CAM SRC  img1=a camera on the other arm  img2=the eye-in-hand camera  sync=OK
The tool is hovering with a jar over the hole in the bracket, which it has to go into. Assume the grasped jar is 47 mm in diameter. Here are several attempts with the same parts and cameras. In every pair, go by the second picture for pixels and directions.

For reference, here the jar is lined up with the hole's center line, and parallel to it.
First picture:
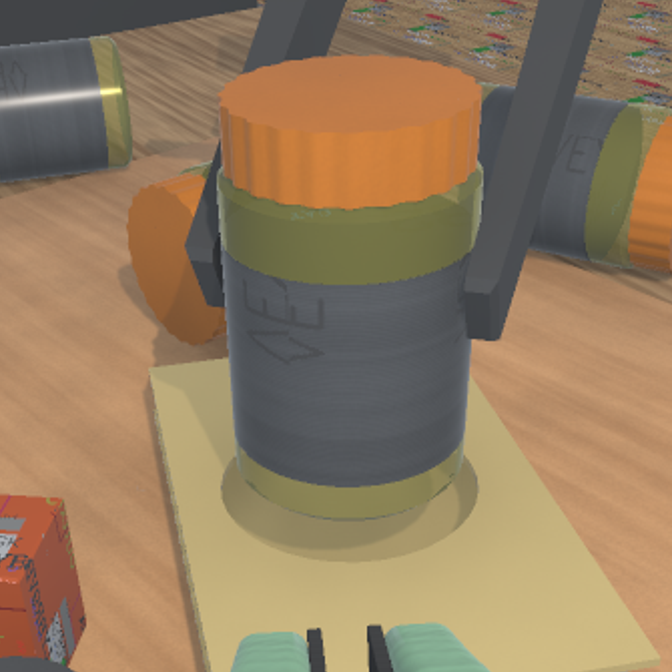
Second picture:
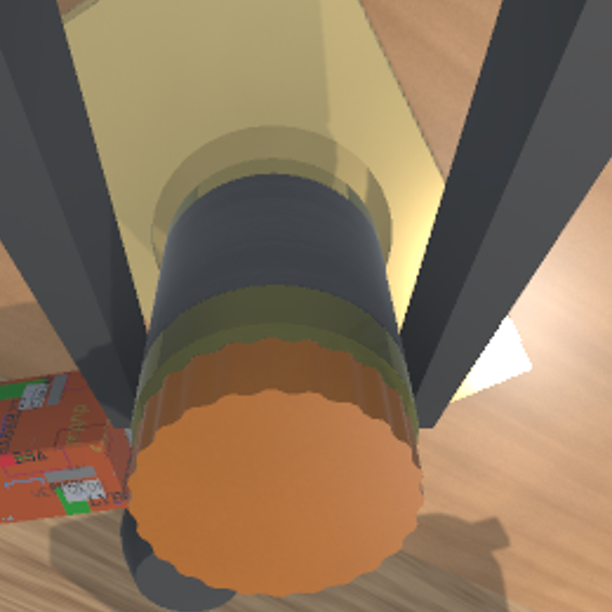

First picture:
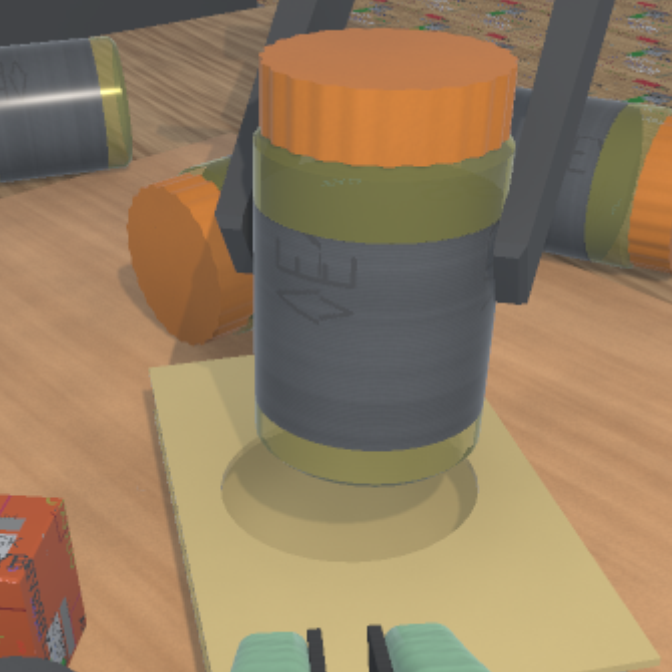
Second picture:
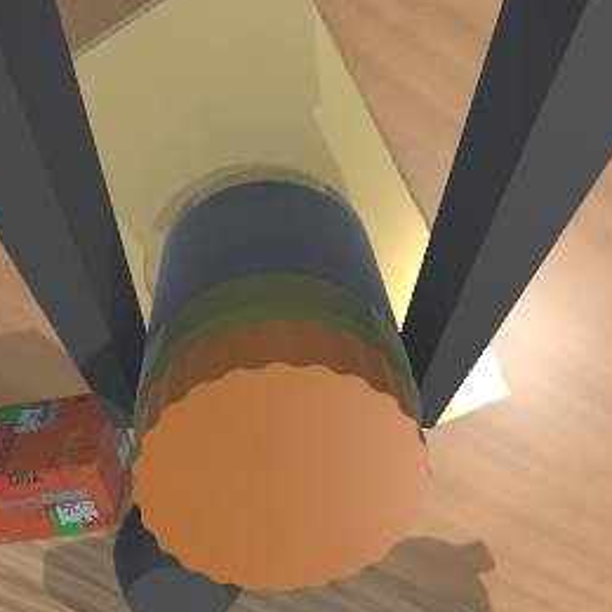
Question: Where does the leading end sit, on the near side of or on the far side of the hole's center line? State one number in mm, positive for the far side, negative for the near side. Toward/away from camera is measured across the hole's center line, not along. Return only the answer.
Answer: -6.5

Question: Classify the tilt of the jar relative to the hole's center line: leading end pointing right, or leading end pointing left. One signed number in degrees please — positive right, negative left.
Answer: -2

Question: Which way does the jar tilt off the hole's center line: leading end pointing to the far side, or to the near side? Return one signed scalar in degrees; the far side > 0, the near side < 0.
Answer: 2
